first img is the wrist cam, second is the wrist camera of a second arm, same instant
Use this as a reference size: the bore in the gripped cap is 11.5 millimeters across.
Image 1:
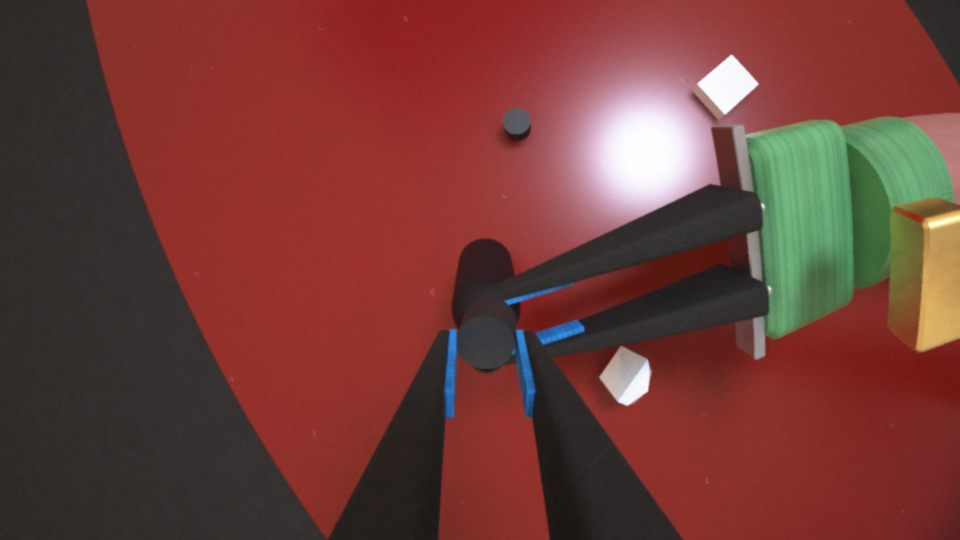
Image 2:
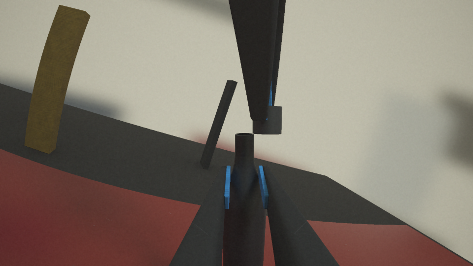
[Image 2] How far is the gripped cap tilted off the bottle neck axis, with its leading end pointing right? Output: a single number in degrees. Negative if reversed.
0
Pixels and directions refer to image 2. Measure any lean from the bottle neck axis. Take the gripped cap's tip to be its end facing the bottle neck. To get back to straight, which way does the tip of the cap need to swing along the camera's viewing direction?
Away from the camera
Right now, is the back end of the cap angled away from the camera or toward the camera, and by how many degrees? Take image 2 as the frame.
Away from the camera, 6 degrees
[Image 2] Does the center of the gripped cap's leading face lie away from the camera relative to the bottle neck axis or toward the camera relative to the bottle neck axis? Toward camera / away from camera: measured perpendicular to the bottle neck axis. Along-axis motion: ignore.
Toward
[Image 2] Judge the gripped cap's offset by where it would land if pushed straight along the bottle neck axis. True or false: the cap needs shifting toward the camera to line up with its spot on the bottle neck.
False
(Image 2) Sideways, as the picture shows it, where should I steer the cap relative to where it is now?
Further left
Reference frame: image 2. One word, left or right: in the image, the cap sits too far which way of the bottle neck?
right
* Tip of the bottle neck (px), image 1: [487, 358]
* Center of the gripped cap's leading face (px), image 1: [489, 321]
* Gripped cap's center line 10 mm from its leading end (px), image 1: [486, 335]
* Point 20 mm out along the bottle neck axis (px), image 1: [487, 390]
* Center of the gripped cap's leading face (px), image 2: [267, 133]
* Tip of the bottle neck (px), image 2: [244, 134]
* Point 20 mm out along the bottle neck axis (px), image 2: [244, 98]
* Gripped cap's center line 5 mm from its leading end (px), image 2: [267, 124]
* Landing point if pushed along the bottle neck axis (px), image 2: [266, 135]
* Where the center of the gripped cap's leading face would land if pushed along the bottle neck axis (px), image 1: [489, 320]
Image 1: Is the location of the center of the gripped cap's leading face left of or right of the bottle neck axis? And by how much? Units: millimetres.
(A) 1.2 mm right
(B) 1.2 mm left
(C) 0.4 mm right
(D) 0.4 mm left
A
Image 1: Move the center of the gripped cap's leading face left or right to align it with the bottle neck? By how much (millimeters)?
1.2 mm left
